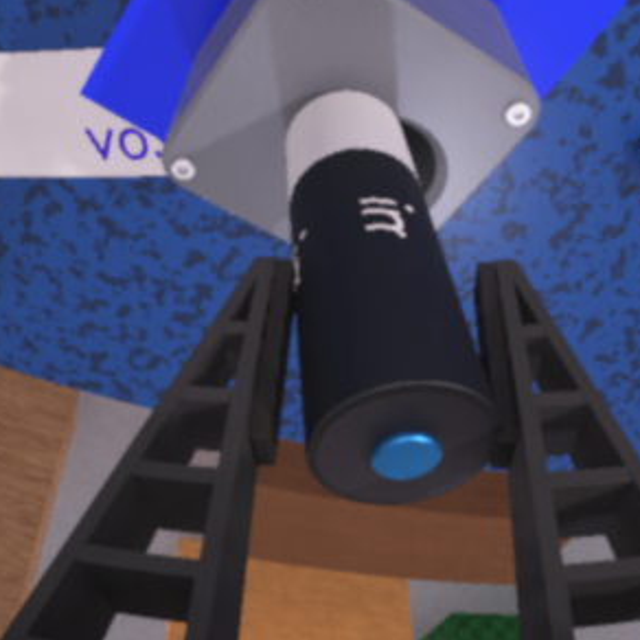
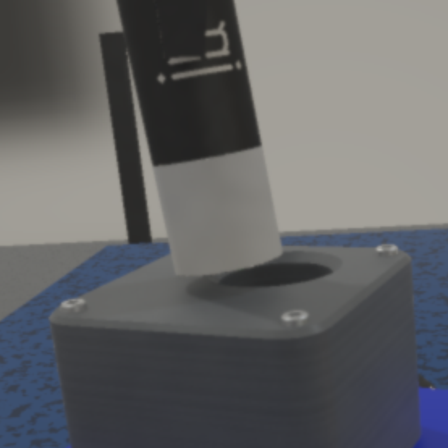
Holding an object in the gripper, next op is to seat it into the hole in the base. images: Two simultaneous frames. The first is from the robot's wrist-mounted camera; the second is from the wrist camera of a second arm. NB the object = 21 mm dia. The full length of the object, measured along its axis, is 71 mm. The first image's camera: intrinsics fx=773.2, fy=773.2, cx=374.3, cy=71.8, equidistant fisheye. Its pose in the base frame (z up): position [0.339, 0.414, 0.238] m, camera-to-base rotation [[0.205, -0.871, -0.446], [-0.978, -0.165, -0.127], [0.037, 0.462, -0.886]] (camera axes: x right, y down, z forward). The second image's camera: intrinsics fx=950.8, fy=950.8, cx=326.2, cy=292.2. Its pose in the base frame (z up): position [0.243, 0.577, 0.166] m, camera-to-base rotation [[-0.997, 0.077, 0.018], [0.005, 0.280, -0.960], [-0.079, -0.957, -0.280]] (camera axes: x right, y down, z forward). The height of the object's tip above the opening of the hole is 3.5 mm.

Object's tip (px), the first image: (344, 143)
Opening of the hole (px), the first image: (376, 175)
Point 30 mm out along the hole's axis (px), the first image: (384, 283)
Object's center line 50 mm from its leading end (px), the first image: (380, 329)
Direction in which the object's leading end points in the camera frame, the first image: [-0.12, -0.38, 0.91]
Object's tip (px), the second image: (229, 263)
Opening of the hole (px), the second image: (275, 268)
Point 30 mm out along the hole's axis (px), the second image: (260, 118)
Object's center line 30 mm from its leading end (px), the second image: (197, 108)
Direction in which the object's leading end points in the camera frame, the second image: [0.18, 0.96, 0.21]
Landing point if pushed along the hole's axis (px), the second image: (231, 281)
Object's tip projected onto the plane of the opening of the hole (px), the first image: (344, 133)
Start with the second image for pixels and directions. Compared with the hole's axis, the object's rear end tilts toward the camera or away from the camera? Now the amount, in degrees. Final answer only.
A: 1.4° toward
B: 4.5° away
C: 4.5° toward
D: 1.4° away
B
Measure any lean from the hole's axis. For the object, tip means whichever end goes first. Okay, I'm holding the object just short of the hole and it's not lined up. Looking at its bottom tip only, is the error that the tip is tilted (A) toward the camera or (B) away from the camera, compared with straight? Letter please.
A
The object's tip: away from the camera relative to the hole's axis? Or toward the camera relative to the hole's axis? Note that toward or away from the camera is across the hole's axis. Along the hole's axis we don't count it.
Toward
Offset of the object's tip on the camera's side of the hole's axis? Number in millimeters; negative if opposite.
7.0
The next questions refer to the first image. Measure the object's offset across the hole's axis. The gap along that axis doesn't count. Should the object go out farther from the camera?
Yes
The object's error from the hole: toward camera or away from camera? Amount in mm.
Toward camera, 9.7 mm.
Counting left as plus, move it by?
-5.7 mm
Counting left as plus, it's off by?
5.7 mm
